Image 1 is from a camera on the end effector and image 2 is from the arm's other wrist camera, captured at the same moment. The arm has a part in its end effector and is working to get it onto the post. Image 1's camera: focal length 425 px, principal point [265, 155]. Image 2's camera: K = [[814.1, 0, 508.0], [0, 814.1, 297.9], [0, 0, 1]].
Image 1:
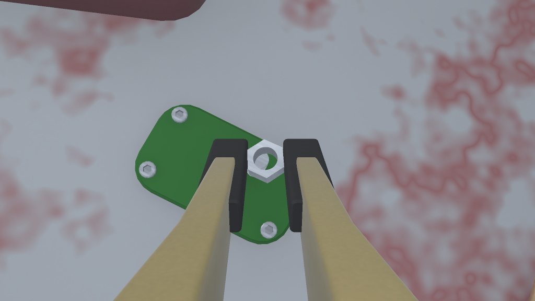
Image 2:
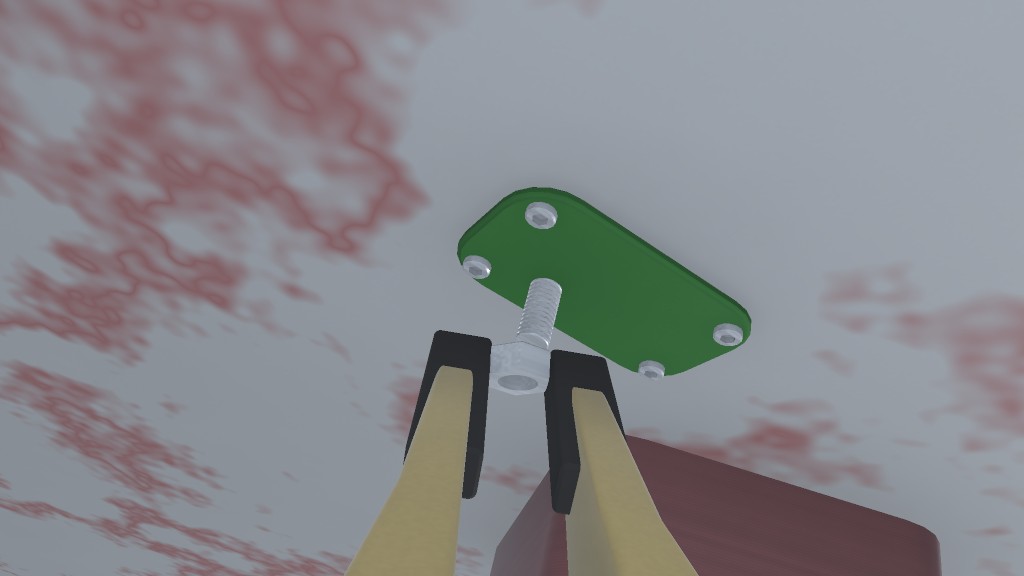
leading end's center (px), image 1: [266, 164]
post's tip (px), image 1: [259, 159]
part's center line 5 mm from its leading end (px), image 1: [265, 158]
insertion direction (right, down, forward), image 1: [-0.12, 0.25, 0.96]
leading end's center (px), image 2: [519, 354]
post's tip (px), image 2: [531, 343]
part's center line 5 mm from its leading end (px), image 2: [517, 382]
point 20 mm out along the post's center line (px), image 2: [504, 448]
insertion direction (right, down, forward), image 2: [0.23, -0.79, 0.56]
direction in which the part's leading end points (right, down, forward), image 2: [0.07, -0.88, 0.47]
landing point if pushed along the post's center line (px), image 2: [525, 333]
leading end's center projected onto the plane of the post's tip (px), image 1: [264, 168]
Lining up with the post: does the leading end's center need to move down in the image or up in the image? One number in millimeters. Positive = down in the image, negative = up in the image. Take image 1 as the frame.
-2.6
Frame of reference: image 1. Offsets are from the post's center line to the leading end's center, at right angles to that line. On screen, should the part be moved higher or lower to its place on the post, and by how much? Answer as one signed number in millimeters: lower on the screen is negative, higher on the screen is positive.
+2.6 mm
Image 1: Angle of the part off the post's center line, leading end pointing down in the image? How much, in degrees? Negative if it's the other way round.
+6
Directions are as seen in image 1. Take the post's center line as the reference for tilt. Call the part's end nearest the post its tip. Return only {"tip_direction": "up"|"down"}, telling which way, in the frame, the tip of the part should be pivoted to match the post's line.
{"tip_direction": "up"}
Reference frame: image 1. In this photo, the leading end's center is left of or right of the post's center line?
right
